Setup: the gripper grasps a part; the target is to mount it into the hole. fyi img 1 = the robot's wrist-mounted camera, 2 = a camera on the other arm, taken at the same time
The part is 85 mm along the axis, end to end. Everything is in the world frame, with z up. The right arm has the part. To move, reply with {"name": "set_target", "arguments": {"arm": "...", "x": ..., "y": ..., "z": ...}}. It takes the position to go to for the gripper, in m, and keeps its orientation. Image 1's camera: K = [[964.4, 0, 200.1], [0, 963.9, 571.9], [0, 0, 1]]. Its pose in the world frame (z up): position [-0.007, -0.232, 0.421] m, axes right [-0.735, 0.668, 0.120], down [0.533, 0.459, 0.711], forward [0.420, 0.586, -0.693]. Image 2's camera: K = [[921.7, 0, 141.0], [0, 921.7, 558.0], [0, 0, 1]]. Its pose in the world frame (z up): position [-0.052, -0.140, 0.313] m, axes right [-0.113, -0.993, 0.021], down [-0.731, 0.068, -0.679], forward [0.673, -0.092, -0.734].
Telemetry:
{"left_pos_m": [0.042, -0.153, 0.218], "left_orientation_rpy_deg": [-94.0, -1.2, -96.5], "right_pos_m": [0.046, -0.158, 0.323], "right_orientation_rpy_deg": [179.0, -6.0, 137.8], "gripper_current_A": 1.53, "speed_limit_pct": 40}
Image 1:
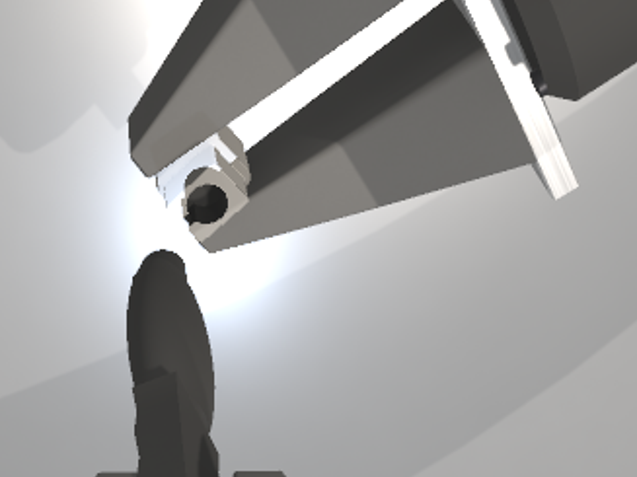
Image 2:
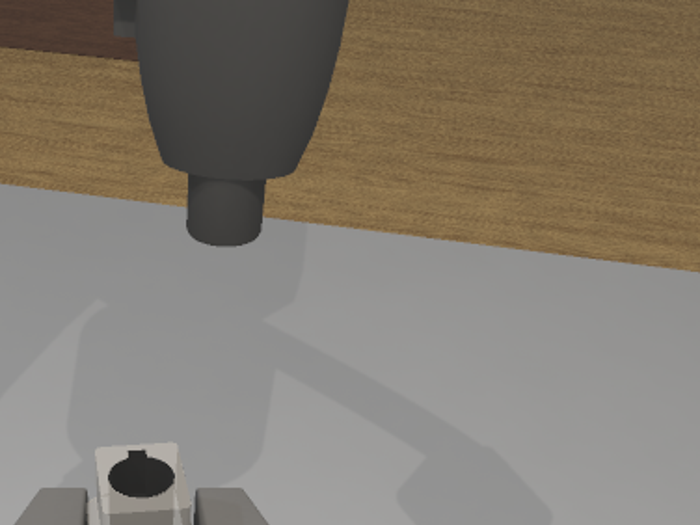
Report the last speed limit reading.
40%
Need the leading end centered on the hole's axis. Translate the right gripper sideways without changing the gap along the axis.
{"name": "set_target", "arguments": {"arm": "right", "x": 0.041, "y": -0.148, "z": 0.323}}
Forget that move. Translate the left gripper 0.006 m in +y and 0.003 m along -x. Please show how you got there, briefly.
Now at [0.042, -0.153, 0.218]
Move by [-0.003, 0.006, 0.000]
x: 0.042 - 0.003 = 0.039
y: -0.153 + 0.006 = -0.147
z: 0.218 + 0.000 = 0.218
So: {"name": "set_target", "arguments": {"arm": "left", "x": 0.039, "y": -0.147, "z": 0.218}}
